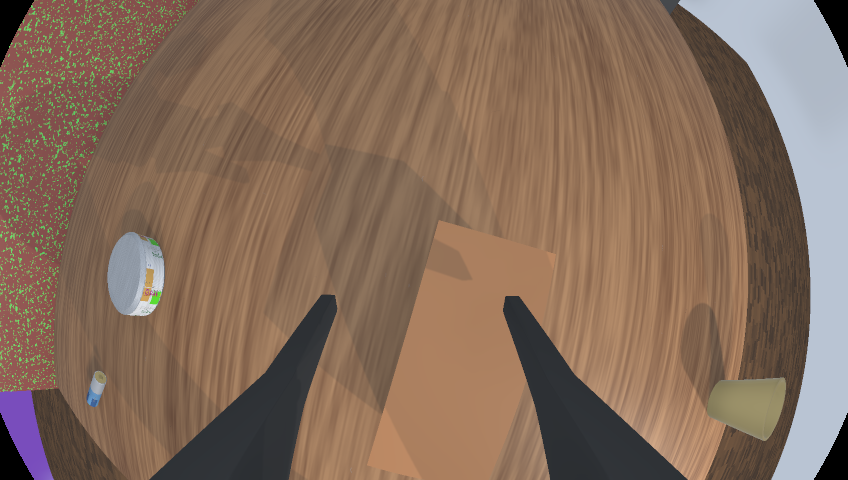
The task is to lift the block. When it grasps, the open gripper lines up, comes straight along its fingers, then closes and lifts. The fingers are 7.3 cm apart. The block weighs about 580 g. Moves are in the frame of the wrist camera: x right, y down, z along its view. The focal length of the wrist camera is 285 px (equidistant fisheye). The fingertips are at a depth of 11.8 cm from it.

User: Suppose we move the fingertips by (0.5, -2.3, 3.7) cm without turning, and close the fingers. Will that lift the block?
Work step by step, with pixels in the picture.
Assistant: Open fingertips: (364, 246) and (496, 247)
Their height above the table: 5.8 cm
Way in: a finger hits the block at (513, 271).
Answer: No

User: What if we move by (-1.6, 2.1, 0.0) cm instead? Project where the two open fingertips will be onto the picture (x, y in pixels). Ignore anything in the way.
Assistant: (305, 343) and (465, 349)

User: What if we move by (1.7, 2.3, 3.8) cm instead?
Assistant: (386, 327) and (512, 326)

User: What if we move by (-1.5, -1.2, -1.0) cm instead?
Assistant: (293, 277) and (474, 280)

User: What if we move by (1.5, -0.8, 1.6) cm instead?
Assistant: (376, 280) and (524, 279)

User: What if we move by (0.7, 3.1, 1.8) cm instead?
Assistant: (363, 353) and (504, 352)

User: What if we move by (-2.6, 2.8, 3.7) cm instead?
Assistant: (316, 332) and (440, 336)

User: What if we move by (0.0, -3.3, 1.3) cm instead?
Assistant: (343, 227) and (497, 228)
